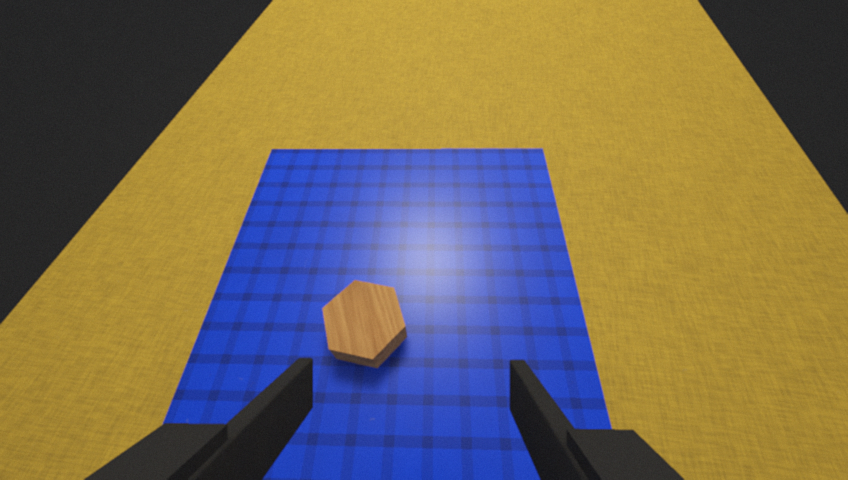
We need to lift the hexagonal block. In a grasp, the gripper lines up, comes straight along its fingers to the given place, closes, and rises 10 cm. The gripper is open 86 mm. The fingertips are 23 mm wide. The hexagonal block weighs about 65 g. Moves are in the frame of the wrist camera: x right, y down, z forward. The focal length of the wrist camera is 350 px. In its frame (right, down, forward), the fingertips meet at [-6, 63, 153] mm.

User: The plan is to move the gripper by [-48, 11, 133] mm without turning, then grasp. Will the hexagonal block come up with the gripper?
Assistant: No

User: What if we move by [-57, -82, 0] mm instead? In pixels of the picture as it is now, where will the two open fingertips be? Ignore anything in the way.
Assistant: [185, 196] and [379, 195]

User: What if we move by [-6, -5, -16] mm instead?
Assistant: [284, 386] and [503, 389]

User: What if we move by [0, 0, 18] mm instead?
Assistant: [324, 368] and [500, 369]

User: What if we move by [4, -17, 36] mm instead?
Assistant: [342, 325] and [501, 326]

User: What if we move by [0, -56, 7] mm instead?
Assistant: [317, 256] and [505, 256]

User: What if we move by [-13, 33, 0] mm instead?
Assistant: [283, 458] and [478, 461]

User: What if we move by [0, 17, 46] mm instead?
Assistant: [338, 379] and [489, 381]
